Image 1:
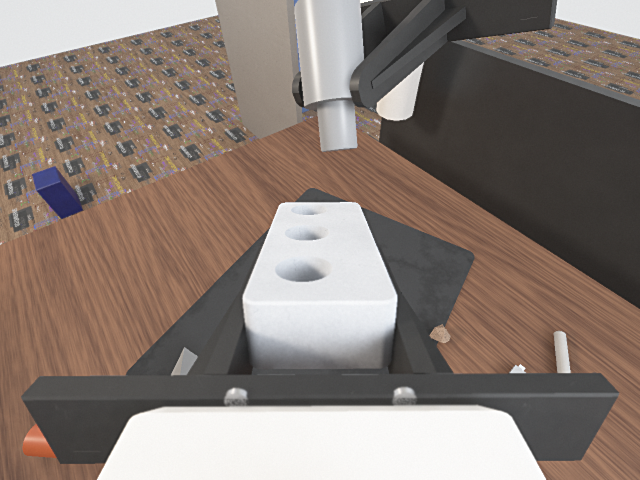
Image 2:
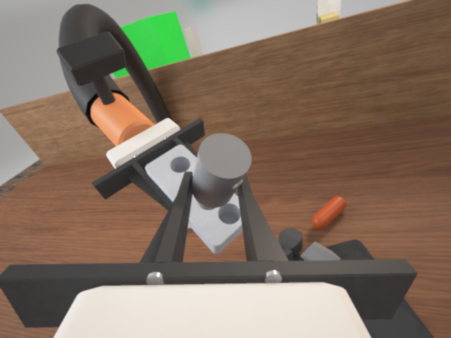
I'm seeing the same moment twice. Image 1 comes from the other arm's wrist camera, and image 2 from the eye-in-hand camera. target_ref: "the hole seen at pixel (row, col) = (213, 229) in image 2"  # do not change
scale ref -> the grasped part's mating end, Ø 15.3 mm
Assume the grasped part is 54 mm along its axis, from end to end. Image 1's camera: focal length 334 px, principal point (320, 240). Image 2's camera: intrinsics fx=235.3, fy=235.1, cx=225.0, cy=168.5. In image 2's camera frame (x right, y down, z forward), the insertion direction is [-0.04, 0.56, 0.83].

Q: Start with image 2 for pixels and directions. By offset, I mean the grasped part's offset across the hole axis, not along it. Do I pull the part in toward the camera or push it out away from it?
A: Push it out away from the camera, 3.1 mm.
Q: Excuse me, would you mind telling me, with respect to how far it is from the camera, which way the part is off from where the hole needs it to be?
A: Too near the camera
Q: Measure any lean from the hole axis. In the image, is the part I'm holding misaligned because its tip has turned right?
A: No
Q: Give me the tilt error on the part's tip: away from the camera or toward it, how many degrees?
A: Away from the camera, 3°
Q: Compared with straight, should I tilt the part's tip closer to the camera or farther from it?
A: Closer to the camera.
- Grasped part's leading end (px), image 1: (339, 149)
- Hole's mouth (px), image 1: (309, 209)
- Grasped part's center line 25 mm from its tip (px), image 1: (333, 86)
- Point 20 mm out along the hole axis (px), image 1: (308, 167)
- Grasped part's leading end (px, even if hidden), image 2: (207, 199)
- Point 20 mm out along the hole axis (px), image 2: (230, 202)
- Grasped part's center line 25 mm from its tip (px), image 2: (214, 182)
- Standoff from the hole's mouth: 28.5 mm
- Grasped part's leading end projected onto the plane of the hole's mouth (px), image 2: (208, 216)
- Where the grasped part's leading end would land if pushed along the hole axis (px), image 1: (338, 214)
